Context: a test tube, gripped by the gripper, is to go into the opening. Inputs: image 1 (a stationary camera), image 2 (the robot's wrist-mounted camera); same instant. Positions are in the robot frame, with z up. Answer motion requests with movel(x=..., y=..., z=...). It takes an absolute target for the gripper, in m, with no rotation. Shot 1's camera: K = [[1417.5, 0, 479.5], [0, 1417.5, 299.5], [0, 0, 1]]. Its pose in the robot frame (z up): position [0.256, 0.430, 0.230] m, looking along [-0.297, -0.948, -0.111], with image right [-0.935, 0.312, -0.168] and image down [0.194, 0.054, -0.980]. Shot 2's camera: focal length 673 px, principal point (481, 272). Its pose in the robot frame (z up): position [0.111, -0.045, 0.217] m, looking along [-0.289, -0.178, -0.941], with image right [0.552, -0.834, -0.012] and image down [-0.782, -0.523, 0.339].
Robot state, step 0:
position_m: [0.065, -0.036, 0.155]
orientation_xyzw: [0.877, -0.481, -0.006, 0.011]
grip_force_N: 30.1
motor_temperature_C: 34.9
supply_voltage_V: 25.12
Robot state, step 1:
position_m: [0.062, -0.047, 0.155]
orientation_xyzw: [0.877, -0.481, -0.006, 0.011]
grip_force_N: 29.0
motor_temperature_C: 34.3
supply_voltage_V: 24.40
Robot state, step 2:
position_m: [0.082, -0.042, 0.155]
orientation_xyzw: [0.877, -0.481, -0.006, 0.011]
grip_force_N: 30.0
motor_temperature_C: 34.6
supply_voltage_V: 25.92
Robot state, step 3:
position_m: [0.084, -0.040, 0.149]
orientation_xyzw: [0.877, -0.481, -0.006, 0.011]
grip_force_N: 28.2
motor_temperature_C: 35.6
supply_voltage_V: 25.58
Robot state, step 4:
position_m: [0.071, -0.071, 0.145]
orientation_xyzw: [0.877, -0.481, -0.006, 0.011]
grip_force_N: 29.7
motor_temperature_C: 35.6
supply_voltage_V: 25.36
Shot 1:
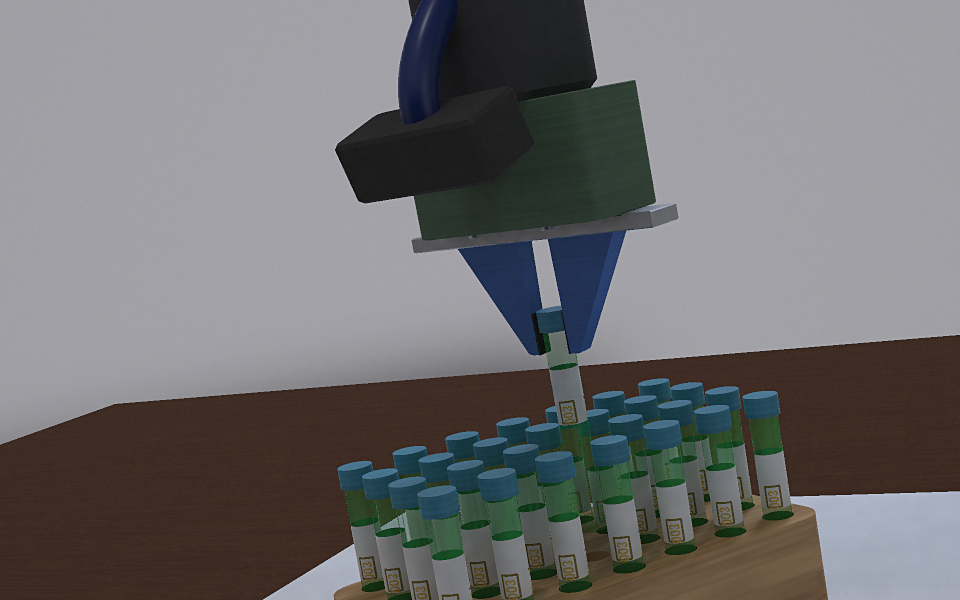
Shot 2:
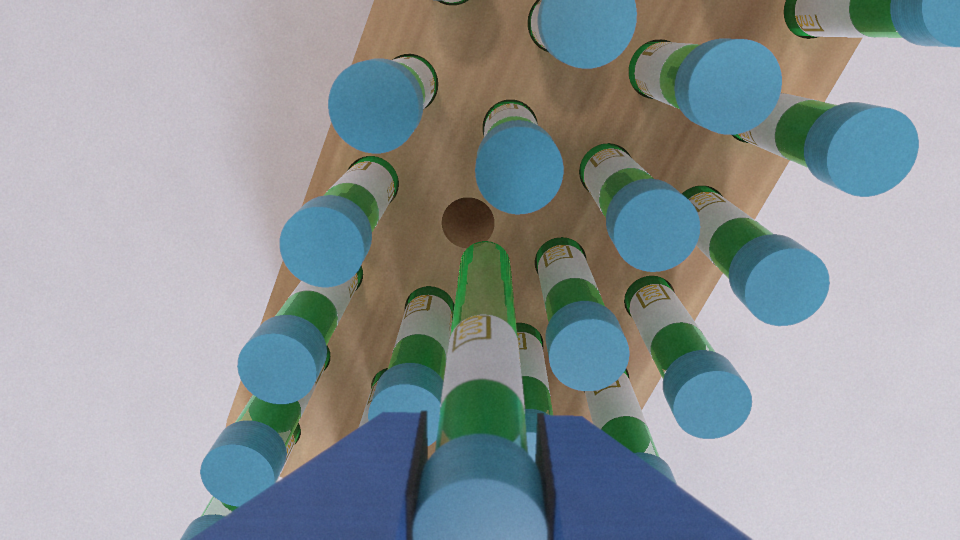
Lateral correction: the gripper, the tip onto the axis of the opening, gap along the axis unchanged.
movel(x=0.075, y=-0.064, z=0.145)

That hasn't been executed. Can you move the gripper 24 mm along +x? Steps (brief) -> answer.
Now at [0.071, -0.071, 0.145]
Move by [0.024, 0.000, 0.000]
x: 0.071 + 0.024 = 0.095
y: -0.071 + 0.000 = -0.071
z: 0.145 + 0.000 = 0.145
=> movel(x=0.095, y=-0.071, z=0.145)

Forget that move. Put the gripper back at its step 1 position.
movel(x=0.062, y=-0.047, z=0.155)

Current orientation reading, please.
[0.877, -0.481, -0.006, 0.011]
